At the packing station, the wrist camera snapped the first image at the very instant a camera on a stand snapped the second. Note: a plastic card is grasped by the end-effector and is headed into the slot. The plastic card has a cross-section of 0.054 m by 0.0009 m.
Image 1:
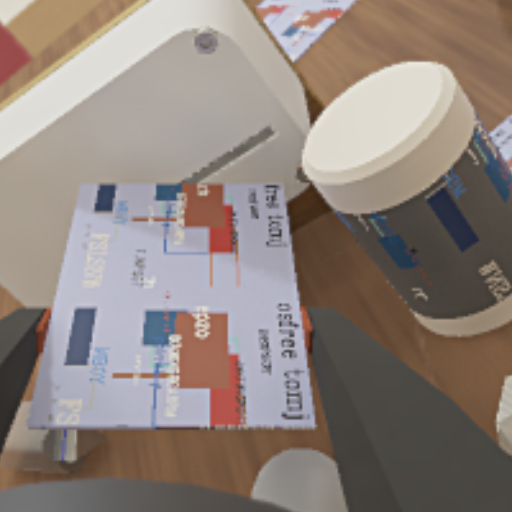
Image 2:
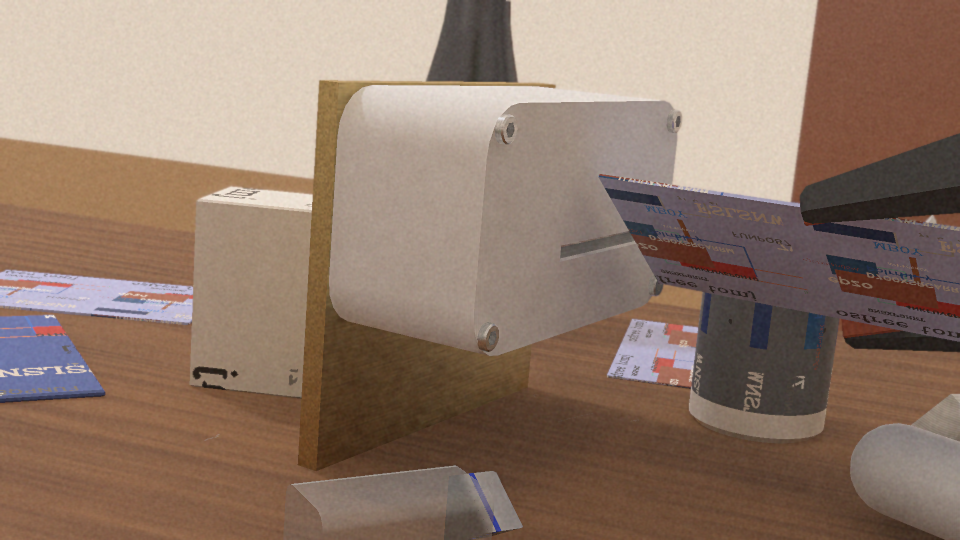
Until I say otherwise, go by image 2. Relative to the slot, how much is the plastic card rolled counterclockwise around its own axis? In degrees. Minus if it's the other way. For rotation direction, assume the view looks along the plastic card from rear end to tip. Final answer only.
-36.2

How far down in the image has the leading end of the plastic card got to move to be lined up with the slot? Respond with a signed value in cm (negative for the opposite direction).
+0.32

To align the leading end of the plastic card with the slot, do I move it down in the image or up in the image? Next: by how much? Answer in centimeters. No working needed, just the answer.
0.32 cm down
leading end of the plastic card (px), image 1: [182, 184]
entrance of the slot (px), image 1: [187, 184]
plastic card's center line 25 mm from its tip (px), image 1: [179, 238]
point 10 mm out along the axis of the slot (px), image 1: [187, 205]
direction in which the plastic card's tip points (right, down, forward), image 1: [0.00, -0.59, 0.81]
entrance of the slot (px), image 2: [613, 241]
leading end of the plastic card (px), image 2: [630, 232]
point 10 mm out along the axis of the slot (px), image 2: [648, 247]
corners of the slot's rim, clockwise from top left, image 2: [562, 247], [658, 226], [657, 236], [561, 259]
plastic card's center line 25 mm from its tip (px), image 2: [721, 247]
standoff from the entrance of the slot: 0.43 cm
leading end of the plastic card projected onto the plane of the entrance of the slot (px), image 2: [615, 229]
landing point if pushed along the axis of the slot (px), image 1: [182, 176]
